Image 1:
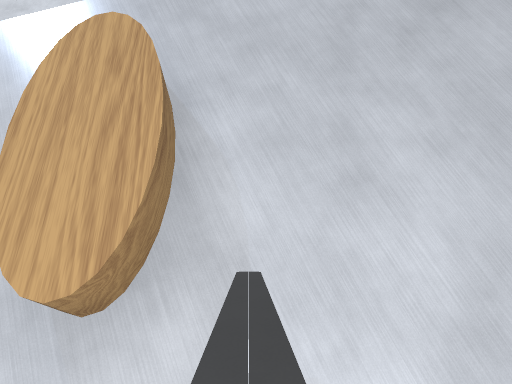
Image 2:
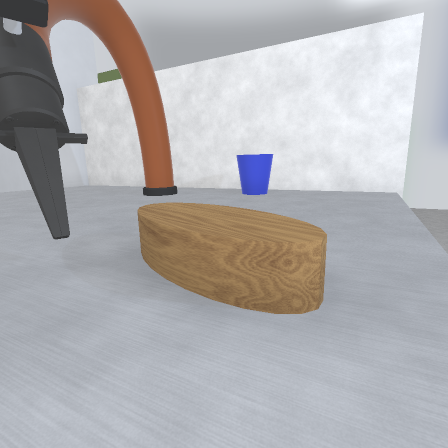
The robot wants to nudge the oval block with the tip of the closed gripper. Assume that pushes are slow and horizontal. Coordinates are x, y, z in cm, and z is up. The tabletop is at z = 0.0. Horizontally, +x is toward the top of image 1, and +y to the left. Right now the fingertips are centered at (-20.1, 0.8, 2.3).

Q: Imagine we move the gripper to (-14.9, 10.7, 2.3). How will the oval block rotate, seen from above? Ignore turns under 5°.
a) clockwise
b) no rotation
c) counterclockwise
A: a

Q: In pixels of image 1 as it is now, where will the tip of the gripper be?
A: (70, 180)

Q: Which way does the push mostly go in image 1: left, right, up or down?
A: left

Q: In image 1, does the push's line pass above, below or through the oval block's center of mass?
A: Below it

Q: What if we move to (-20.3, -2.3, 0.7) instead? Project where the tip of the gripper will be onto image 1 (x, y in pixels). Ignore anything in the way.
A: (306, 287)

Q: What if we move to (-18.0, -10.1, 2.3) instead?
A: (457, 237)

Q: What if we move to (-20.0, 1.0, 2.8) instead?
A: (244, 270)

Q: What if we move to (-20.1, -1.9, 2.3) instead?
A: (302, 275)

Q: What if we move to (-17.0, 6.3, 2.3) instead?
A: (144, 216)

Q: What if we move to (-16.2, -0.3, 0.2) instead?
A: (266, 219)
